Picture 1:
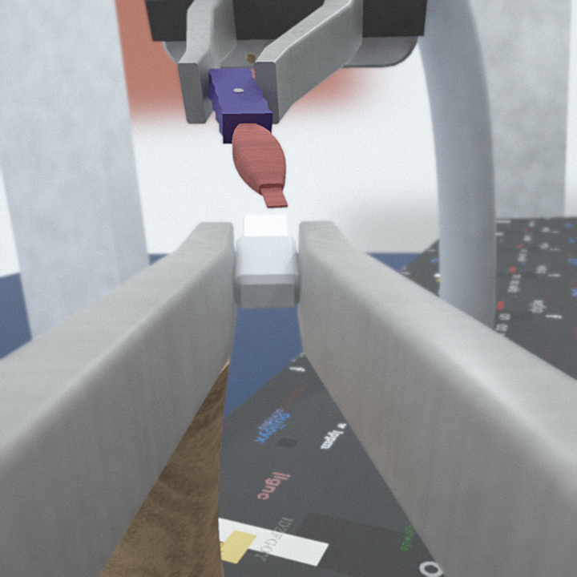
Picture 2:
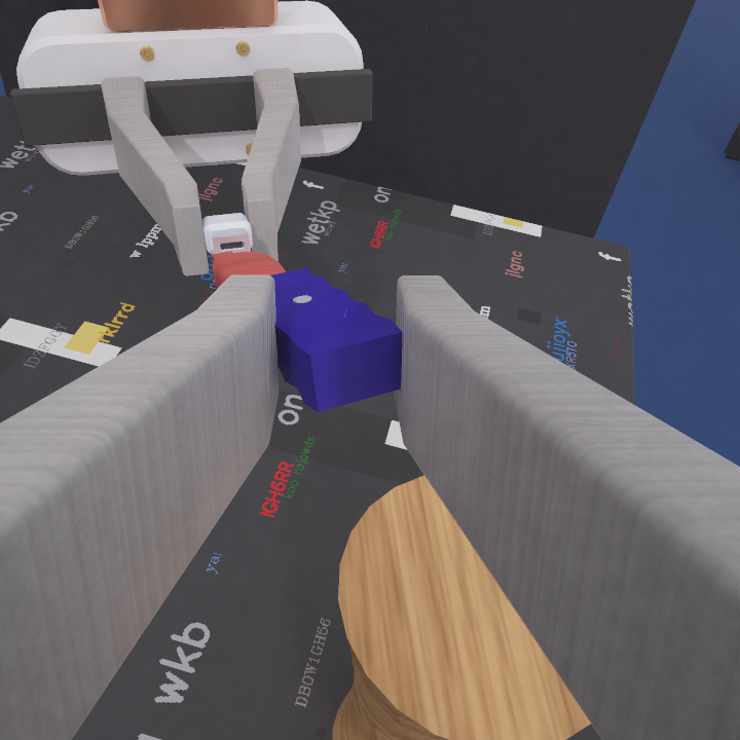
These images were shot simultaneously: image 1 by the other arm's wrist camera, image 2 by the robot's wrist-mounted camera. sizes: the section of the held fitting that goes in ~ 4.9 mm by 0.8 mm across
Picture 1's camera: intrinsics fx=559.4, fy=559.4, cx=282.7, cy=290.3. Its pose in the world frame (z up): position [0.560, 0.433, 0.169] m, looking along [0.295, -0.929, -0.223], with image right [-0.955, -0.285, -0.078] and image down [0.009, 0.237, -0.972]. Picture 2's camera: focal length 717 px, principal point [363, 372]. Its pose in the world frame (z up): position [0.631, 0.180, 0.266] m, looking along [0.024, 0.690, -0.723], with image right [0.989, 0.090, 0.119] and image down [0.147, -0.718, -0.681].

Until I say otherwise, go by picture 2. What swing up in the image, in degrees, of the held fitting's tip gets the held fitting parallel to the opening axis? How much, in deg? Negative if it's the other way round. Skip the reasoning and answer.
1

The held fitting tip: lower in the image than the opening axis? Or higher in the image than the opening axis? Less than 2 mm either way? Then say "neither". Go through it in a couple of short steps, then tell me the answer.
Tip at [221, 254], opening at [231, 245]
Gap along the axis ≈ 7.7 mm
Pushed straight in, it lands at [219, 247]
Its miss has a component of 1.1 px down in the image
Scale that way ≈ 4.06 px/mm
Offset = 1.1 / 4.06 = 0.3 mm
Answer: neither

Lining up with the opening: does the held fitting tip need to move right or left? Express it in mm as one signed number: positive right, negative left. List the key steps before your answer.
Tip at [221, 254], opening at [231, 245]
Gap along the axis ≈ 7.7 mm
Pushed straight in, it lands at [219, 247]
Its miss has a component of 12.6 px left
Scale that way ≈ 4.14 px/mm
Offset = 12.6 / 4.14 = 3.0 mm
Answer: 3.0

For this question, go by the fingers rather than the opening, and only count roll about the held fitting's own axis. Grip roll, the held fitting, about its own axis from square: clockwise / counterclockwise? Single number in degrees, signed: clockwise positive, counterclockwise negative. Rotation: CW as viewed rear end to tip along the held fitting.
-7

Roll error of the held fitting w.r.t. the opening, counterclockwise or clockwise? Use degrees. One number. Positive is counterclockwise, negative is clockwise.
3

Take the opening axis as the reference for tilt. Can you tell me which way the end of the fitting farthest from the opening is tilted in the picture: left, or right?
Right

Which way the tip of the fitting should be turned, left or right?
It should be turned to the right.
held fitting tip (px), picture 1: [277, 206]
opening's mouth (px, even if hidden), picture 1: [264, 224]
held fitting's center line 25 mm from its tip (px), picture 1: [258, 157]
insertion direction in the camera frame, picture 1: [0.05, 0.62, -0.78]
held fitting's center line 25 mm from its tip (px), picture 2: [248, 276]
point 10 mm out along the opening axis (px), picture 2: [235, 254]
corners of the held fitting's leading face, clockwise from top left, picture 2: [210, 254], [231, 250], [231, 254], [211, 258]
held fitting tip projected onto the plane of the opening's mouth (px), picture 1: [279, 225]

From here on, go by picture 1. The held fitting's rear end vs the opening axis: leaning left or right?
left

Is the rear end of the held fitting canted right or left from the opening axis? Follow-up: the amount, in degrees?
9° left
